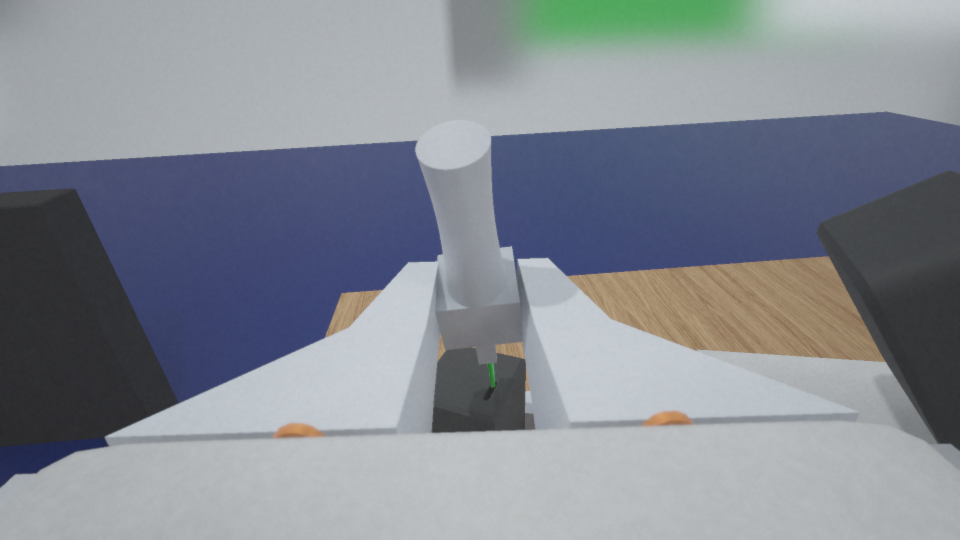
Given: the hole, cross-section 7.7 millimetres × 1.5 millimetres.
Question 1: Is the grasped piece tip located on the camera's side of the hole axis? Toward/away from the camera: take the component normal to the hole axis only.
No

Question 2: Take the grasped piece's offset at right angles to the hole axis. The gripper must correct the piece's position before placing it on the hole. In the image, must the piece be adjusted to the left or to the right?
To the left

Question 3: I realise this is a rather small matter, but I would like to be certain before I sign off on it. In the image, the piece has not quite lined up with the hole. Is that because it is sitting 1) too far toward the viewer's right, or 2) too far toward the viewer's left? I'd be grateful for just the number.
1

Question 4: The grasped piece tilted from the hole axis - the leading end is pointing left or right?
Right

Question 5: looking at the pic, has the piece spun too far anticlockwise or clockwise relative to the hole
anticlockwise

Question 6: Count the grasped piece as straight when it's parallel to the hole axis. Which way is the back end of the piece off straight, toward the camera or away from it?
Toward the camera, by 15°.

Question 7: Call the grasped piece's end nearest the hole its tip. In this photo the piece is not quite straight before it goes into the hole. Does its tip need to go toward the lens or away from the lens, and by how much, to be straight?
Toward the lens, 15°

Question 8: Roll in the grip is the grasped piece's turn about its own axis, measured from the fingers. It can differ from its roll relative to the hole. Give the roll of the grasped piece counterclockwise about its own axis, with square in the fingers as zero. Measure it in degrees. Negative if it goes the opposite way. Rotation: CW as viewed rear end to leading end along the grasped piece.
1

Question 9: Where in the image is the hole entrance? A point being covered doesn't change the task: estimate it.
x=490, y=390

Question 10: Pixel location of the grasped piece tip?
x=492, y=376

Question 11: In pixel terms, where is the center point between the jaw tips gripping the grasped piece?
x=478, y=283

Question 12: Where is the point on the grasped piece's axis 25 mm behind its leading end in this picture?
x=481, y=313

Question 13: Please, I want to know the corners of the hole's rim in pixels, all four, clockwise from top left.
x=492, y=380, x=497, y=382, x=488, y=400, x=482, y=398

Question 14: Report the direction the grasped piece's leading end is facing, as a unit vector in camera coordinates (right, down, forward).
[0.12, 0.75, 0.65]

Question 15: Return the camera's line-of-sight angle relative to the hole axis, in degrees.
49

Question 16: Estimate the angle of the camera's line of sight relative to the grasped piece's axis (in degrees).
36

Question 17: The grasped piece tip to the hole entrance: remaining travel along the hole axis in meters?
0.0034 m

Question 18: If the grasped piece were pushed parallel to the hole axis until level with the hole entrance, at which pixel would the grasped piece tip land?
x=492, y=386

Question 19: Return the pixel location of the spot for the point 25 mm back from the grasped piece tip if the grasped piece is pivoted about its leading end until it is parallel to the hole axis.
x=491, y=296

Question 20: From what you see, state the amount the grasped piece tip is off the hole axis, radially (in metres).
0.0017
